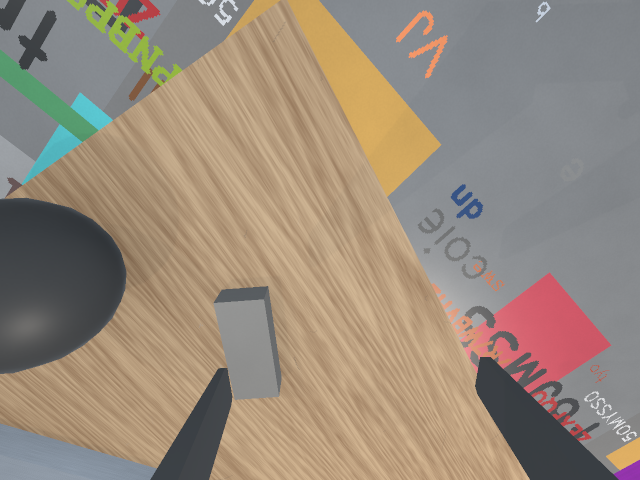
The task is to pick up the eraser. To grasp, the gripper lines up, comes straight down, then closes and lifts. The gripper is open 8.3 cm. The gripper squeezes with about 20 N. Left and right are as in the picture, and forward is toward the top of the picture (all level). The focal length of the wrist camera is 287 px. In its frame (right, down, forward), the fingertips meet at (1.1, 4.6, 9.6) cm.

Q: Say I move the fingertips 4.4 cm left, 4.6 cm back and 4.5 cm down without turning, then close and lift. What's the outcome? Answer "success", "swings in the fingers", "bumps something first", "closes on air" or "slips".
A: success

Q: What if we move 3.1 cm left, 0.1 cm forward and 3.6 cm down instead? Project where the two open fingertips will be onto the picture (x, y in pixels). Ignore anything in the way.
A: (183, 317) and (367, 309)

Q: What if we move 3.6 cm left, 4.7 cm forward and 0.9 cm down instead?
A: (106, 241) and (373, 230)

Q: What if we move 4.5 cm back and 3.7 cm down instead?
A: (259, 394) and (422, 387)

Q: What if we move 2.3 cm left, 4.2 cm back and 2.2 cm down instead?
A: (203, 415) and (385, 407)

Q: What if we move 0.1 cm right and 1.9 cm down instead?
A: (245, 343) and (453, 335)

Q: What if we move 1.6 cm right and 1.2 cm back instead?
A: (278, 407) and (515, 397)

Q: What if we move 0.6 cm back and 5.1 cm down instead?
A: (259, 312) and (421, 305)
